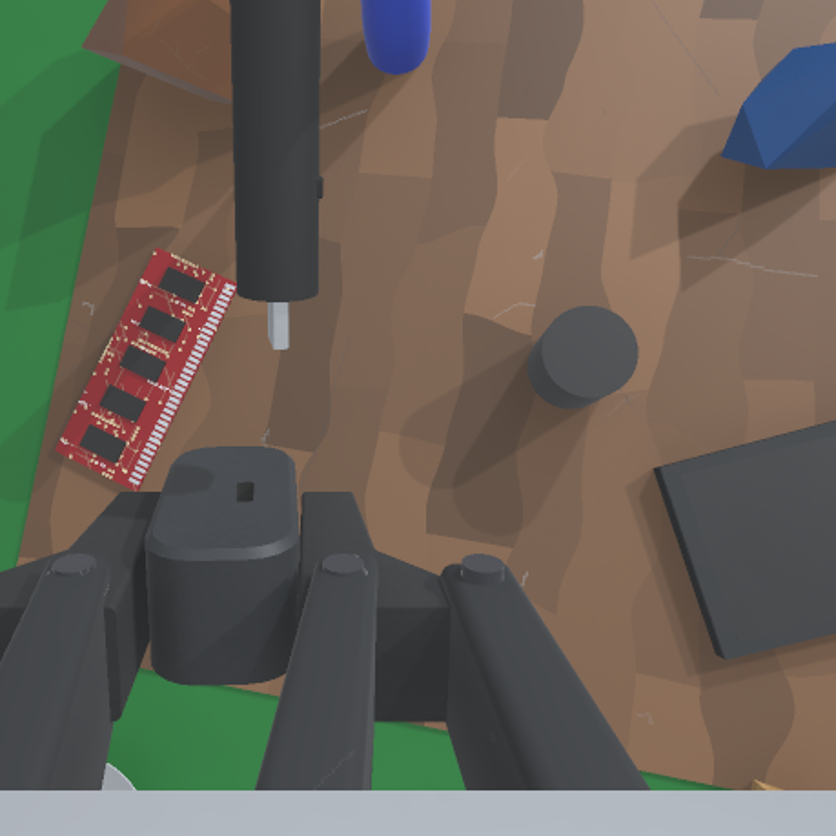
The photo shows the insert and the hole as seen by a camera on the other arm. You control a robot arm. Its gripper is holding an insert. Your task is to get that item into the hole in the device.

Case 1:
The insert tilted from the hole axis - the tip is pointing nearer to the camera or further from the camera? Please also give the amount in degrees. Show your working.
If it were straight, the insert would be seen about 78° from end-on
It's seen about 74° from end-on
Its tail end leans 78 - 74 = 4° nearer to the camera, so its tip points further from the camera
=> Further, 4°
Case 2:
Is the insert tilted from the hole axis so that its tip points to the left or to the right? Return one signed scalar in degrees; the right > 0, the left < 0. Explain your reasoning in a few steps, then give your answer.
Tip at [277, 342]
30 mm back along its center line: [275, 90]
If it were straight, that would be at [275, 91]
The difference has a component of 0.2 px to the right
At about 8.66 px/mm, that's 0.2 / 8.66 = 0.0 mm
Its tail end leans asin(0.0 / 30) = 0° that way
=> 0
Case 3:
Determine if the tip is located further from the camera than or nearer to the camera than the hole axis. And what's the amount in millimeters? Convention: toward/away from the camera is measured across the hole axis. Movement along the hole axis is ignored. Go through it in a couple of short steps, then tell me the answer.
Tip at [277, 342], hole at [244, 491]
Gap along the axis ≈ 20.0 mm
Pushed straight in, it lands at [279, 492]
Its miss has a component of 2.2 px nearer to the camera
Scale that way ≈ 2.89 px/mm
Offset = 2.2 / 2.89 = 0.8 mm
=> Nearer, 0.8 mm
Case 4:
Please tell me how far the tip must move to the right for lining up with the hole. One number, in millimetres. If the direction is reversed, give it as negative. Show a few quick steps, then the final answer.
Tip at [277, 342], hole at [244, 491]
Gap along the axis ≈ 20.0 mm
Pushed straight in, it lands at [279, 492]
Its miss has a component of 34.5 px to the right
Scale that way ≈ 7.66 px/mm
Offset = 34.5 / 7.66 = 4.5 mm
=> -4.5
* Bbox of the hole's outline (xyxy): [234, 482, 254, 501]
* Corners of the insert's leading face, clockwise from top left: [267, 336], [282, 335], [288, 349], [273, 350]
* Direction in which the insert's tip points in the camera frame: [-0.01, 0.95, 0.30]
